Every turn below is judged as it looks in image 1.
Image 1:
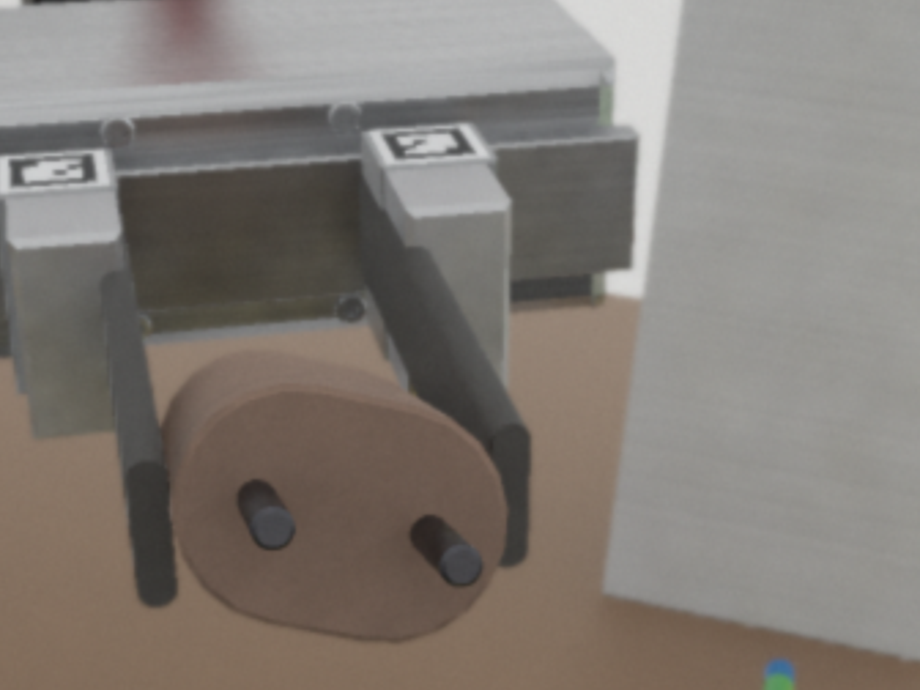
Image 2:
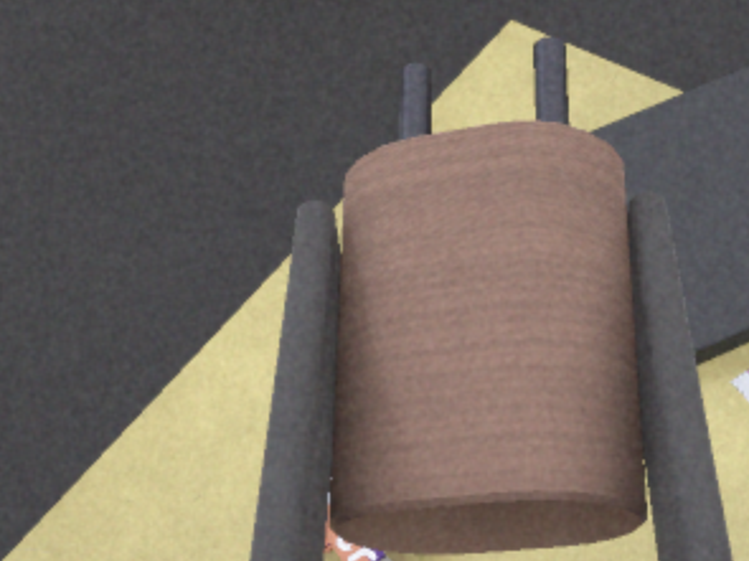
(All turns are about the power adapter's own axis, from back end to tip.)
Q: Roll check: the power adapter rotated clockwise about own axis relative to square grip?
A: Yes
